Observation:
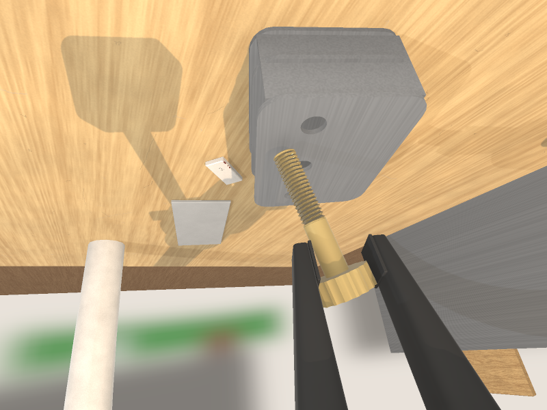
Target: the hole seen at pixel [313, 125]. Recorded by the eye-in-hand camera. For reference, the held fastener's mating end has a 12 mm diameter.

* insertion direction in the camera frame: [-0.12, -0.90, 0.41]
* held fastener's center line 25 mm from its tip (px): [304, 199]
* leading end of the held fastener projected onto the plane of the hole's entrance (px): [282, 144]
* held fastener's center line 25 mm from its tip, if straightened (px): [291, 199]
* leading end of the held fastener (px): [283, 154]

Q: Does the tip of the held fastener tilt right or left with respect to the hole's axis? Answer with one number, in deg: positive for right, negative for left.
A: -14

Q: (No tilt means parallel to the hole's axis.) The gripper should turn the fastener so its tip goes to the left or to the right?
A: So the tip goes to the right.
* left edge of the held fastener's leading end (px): [273, 159]

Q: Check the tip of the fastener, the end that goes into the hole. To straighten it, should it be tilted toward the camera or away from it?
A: Away from it

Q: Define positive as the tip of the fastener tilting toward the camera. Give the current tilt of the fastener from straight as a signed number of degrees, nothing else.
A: 15
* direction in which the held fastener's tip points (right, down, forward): [-0.39, -0.90, 0.18]

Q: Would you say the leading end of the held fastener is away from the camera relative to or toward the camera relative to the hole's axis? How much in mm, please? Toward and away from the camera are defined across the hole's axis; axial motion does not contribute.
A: 9.3 mm away
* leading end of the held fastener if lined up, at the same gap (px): [316, 136]
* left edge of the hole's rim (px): [300, 128]
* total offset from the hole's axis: 19.1 mm
